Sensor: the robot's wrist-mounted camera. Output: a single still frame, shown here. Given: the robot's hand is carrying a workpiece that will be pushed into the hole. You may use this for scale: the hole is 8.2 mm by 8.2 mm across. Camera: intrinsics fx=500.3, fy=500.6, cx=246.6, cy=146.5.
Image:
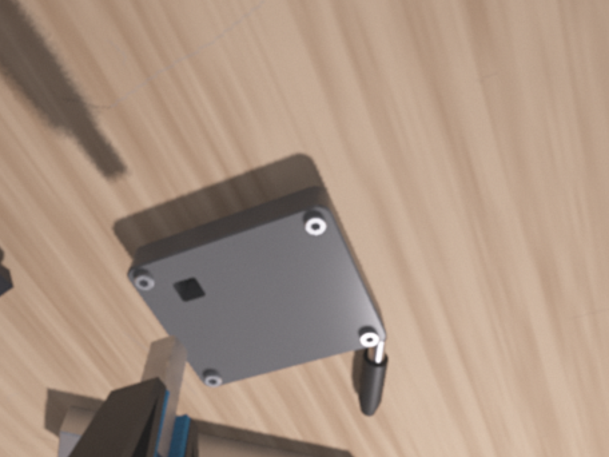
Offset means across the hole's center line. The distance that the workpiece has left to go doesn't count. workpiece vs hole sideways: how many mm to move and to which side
1.7 mm, right

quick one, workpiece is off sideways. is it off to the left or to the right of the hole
to the left

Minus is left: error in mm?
-1.7 mm
